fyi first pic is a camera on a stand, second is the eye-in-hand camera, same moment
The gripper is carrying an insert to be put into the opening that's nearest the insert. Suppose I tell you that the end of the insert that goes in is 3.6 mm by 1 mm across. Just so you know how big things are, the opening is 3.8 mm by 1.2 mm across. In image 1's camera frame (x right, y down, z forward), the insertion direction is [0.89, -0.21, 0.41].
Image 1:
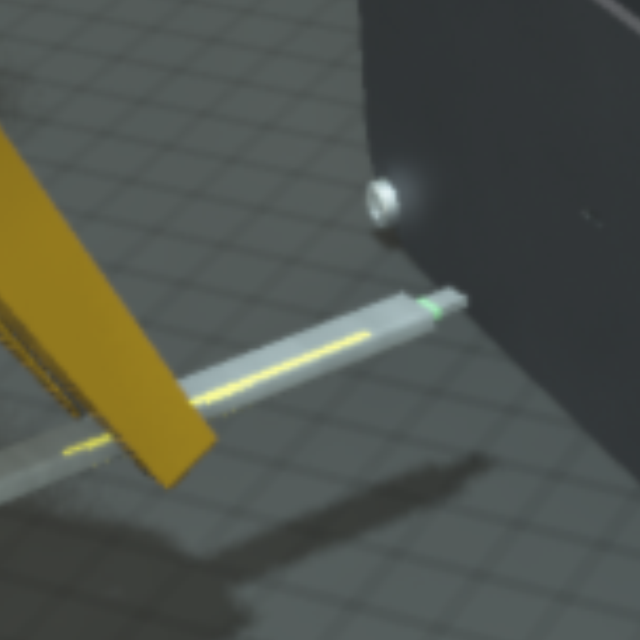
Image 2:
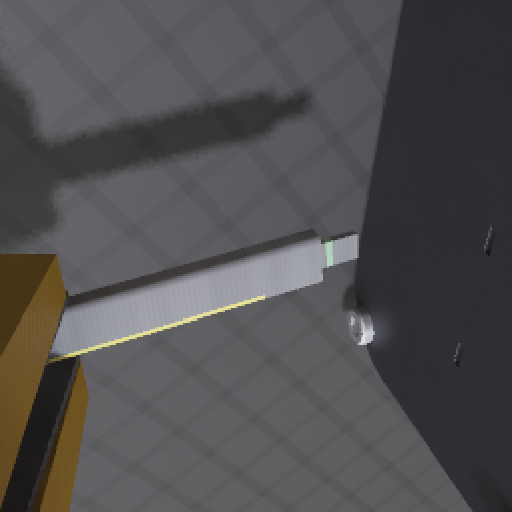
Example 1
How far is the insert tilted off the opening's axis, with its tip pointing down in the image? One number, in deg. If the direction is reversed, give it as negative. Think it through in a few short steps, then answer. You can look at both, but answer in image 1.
Tip at (458, 296)
50 mm back along its center line: (47, 458)
If it were straight, that would be at (26, 431)
The difference has a component of 31.5 px down in the image
At about 9.95 px/mm, that's 31.5 / 9.95 = 3.2 mm
Its tail end leans asin(3.2 / 50) = 4° that way, so its tip points up in the image
So: -4
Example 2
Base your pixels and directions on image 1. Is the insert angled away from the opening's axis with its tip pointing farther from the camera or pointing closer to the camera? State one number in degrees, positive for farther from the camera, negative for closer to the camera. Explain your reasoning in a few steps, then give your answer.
If it were straight, the insert would be seen about 68° from end-on
It's seen about 63° from end-on
Its tail end leans 68 - 63 = 5° closer to the camera, so its tip points farther from the camera
So: 5
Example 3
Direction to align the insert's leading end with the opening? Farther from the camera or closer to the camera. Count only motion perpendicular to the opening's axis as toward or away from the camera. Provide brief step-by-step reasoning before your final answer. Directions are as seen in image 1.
Image 1: tip at (458, 296), opening at (591, 216)
Image 2: tip at (356, 244), opening at (489, 241)
Let g be the gap along the axis, d the offset away from image 1's camera, and s the offset downward in image 1
s ≈ 4.1 mm
In image 1 it looks 16.4 mm out along the axis: 0.91 g + 0.42 d = 16.4
In image 2 it looks -3.3 mm across the axis (down is positive): -0.98 d - 0.18 s = -3.3
Solving: g = 16.8 mm, d = 2.6 mm
So: closer
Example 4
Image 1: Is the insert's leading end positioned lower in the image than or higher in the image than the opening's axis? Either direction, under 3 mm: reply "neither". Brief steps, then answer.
Tip at (458, 296), opening at (591, 216)
Gap along the axis ≈ 16.9 mm
Pushed straight in, it lands at (593, 254)
Its miss has a component of 37.4 px down in the image
Scale that way ≈ 9.15 px/mm
Offset = 37.4 / 9.15 = 4.1 mm
So: lower
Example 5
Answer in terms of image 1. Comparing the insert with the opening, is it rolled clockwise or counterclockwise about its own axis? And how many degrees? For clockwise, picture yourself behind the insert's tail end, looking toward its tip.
Can't tell exactly from this view: somewhere between 16 degrees clockwise and 15 degrees counterclockwise. A closer look or another angle would help.
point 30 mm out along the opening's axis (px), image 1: (347, 290)
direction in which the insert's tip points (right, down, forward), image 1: [0.84, -0.25, 0.49]
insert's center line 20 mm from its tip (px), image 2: (204, 288)
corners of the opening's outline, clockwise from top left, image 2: (490, 227), (495, 232), (489, 256), (484, 250)
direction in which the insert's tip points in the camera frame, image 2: [0.89, -0.30, 0.35]
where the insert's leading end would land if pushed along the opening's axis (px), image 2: (470, 220)
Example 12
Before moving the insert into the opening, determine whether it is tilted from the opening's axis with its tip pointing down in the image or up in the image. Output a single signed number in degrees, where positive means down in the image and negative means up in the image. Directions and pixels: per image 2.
-4
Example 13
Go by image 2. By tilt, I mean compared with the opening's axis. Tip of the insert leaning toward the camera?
Yes
